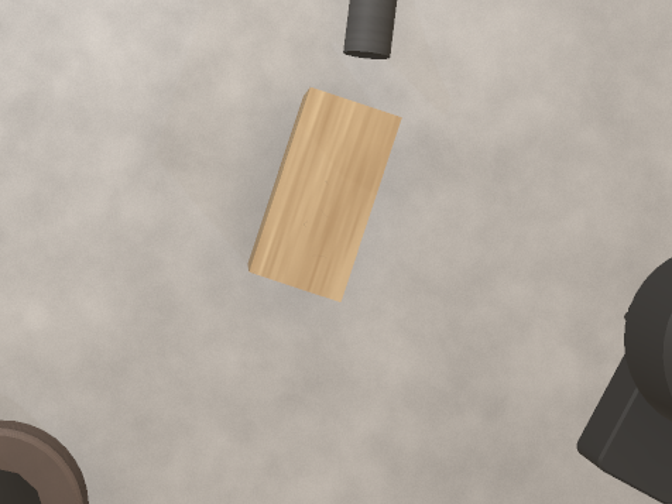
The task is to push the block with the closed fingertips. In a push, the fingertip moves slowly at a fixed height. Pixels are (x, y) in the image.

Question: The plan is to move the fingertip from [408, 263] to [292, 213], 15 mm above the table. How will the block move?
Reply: It slides, and turns clockwise by about 35° (seen from above).
